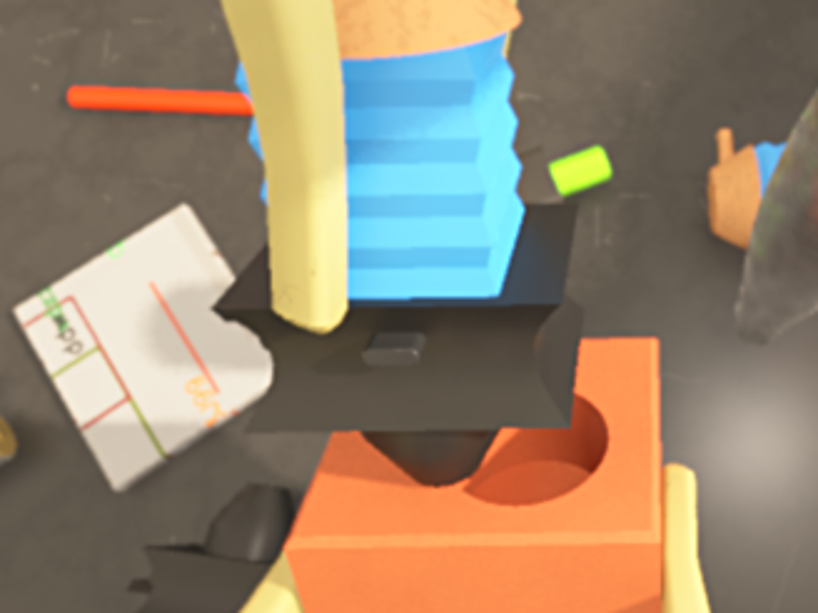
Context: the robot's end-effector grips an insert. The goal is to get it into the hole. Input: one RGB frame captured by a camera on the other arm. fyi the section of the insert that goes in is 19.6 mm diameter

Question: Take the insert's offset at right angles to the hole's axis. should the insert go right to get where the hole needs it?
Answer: yes
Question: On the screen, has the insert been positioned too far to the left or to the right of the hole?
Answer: It has been positioned too far to the left.
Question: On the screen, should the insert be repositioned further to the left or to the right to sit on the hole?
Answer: It should be repositioned further to the right.
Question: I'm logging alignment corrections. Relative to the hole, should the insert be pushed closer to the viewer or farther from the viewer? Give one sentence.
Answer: It should be pushed farther from the viewer.
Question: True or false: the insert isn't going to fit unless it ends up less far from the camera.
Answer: False
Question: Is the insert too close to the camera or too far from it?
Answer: Too close
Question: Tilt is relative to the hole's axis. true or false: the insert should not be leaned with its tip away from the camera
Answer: false
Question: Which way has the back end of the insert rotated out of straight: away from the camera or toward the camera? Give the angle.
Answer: Away from the camera, 6°
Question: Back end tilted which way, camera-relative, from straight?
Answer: Away from the camera.
